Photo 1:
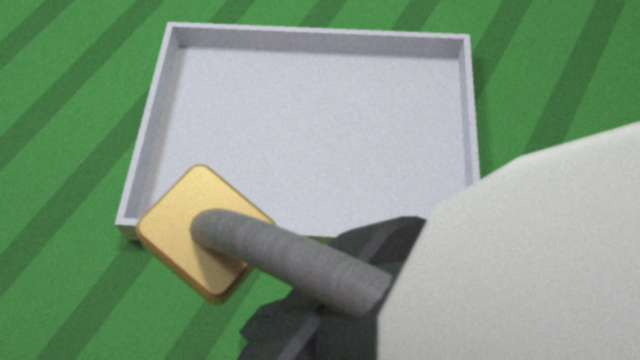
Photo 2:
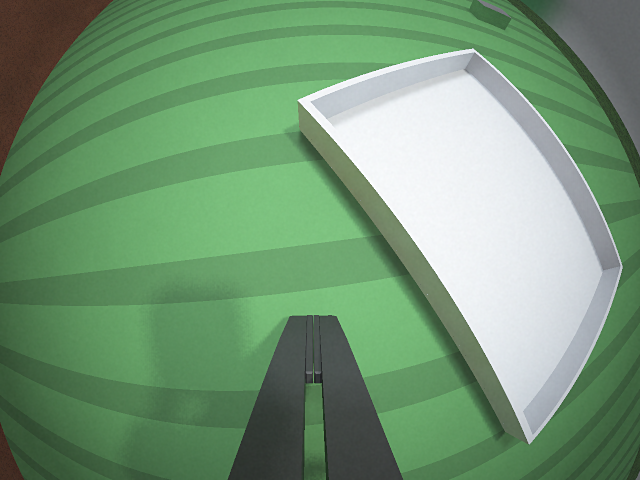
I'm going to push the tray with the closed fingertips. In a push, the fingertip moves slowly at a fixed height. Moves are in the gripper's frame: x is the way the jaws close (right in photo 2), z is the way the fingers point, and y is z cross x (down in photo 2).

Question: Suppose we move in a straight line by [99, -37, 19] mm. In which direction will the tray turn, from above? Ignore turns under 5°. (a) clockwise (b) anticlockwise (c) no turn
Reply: c
